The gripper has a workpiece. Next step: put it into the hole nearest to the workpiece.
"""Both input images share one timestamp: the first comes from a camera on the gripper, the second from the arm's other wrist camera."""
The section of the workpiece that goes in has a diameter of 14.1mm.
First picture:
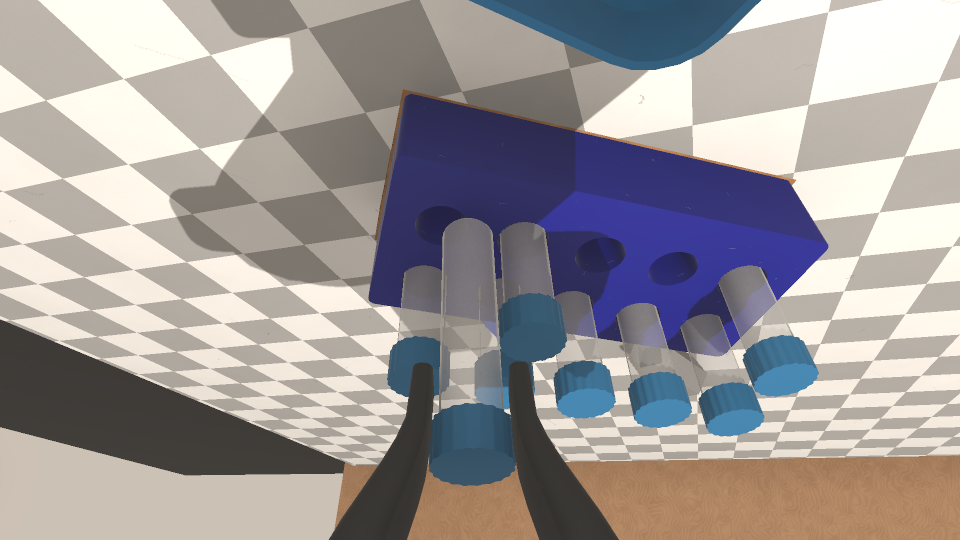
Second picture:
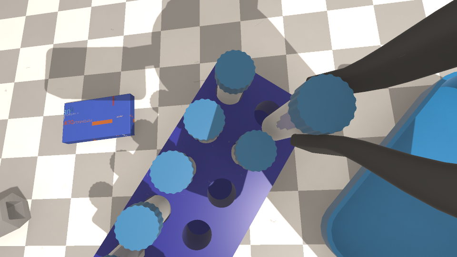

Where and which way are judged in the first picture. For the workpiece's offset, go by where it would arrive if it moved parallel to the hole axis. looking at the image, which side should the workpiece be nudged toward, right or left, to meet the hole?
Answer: left

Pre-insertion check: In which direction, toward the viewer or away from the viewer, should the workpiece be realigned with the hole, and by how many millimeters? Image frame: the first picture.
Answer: Away from the viewer, 4.3 mm
